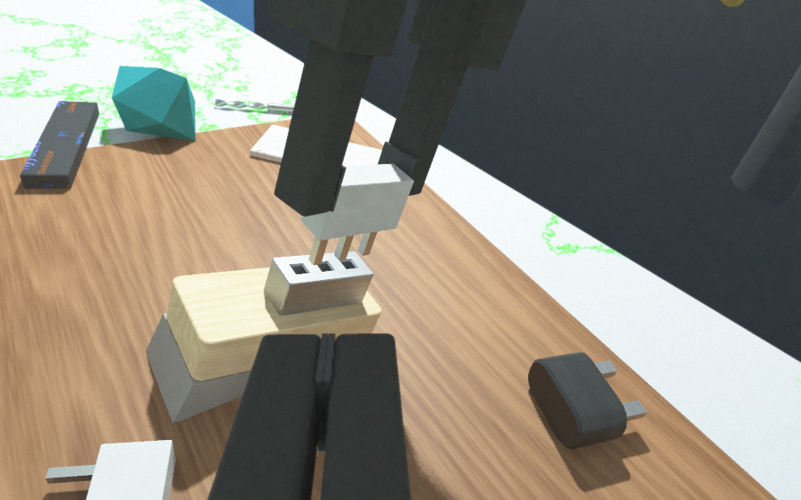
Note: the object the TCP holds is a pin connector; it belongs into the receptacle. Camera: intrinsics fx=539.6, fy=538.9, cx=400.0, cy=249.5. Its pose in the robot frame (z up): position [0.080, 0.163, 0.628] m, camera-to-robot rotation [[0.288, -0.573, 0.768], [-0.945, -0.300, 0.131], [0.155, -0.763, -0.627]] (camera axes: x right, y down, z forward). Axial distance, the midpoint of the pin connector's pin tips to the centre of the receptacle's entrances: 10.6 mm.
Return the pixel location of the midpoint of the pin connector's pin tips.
(340, 257)
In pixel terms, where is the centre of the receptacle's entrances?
(325, 266)
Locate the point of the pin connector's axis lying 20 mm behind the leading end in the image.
(353, 215)
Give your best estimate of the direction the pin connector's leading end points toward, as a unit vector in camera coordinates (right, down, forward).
[-0.31, 0.80, 0.51]
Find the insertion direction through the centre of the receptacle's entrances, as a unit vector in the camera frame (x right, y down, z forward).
[-0.34, 0.80, 0.49]
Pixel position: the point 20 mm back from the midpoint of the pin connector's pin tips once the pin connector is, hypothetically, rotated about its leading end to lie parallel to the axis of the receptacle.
(355, 215)
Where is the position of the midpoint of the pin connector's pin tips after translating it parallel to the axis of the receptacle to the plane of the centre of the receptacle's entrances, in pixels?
(332, 277)
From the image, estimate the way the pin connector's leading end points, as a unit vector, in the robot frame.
[-0.15, 0.12, -0.98]
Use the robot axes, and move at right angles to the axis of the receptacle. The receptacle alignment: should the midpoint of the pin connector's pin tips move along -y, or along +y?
+y
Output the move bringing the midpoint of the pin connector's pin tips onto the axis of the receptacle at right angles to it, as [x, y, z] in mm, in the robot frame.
[5.2, 5.5, -0.1]
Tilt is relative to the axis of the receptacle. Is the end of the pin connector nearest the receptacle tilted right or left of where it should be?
right
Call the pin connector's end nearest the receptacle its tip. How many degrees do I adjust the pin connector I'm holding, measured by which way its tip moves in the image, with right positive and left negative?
-2°
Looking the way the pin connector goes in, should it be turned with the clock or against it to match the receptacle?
With it
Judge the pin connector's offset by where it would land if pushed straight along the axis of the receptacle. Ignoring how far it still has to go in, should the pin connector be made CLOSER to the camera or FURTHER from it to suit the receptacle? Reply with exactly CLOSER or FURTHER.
FURTHER
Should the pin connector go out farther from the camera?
Yes
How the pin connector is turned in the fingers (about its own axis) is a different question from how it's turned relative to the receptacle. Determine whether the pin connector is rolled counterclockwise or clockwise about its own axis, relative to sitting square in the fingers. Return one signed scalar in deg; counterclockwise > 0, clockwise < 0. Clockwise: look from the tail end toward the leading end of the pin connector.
-9
